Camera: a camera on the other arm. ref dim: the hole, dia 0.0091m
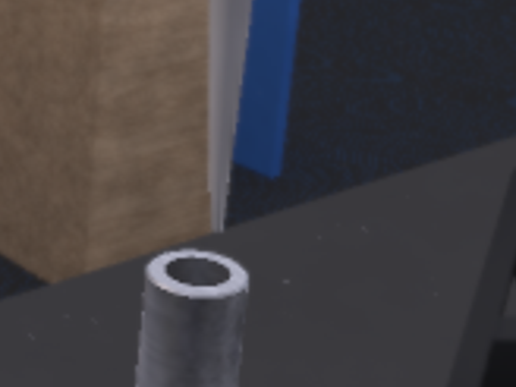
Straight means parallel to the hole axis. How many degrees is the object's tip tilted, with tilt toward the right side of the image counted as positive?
2.1°
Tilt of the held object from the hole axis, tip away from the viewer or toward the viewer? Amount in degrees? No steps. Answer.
0.9° away
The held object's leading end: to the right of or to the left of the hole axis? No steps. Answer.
right
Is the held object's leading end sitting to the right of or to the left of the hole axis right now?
right
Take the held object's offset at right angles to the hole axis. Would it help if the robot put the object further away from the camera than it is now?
Yes
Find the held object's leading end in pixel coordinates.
[216, 229]
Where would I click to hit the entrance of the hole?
[197, 271]
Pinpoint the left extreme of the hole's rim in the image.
[164, 267]
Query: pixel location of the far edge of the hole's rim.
[199, 257]
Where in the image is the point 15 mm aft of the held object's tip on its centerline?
[223, 120]
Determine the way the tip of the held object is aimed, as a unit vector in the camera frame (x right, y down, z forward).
[-0.04, 0.96, 0.28]
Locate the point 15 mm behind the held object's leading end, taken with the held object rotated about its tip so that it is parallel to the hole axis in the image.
[227, 120]
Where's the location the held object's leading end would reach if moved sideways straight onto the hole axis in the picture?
[204, 206]
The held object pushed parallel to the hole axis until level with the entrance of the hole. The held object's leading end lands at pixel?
[209, 296]
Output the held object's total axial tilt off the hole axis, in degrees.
2.3
